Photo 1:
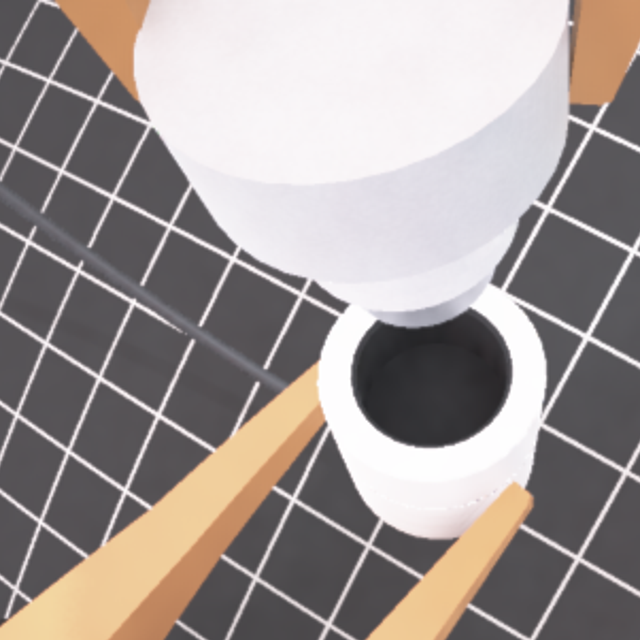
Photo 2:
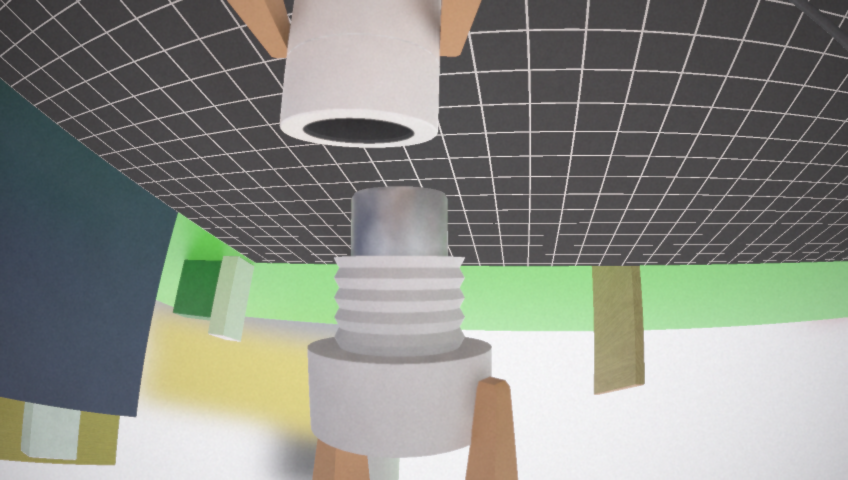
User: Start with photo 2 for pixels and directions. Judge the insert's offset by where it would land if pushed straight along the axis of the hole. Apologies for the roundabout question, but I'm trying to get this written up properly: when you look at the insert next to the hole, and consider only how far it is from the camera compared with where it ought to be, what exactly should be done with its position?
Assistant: Move it closer to the camera

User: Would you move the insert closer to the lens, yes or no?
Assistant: Yes

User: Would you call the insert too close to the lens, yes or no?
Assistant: No

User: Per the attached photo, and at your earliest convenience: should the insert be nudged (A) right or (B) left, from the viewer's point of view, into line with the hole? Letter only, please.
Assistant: B

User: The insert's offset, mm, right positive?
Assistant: 12.0 mm

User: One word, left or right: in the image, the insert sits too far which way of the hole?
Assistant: right

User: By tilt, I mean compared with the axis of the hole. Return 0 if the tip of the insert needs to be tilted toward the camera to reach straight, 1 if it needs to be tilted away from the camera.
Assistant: 0

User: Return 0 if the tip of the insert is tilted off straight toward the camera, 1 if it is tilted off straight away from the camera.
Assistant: 1
